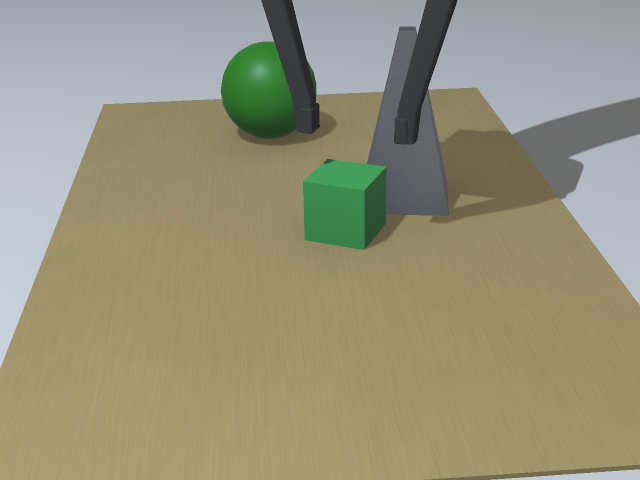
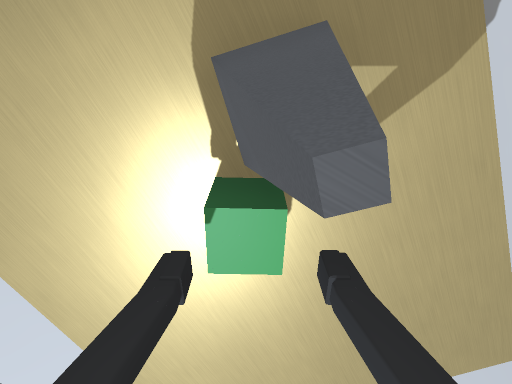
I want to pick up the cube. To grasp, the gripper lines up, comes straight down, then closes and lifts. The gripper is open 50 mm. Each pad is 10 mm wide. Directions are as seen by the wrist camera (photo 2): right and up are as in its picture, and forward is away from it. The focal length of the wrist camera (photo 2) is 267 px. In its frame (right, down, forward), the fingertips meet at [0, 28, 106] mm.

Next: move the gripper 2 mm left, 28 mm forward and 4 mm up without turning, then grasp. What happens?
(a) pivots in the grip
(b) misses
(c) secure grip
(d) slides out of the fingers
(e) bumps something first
c

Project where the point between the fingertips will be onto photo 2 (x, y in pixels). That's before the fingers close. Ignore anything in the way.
[251, 240]
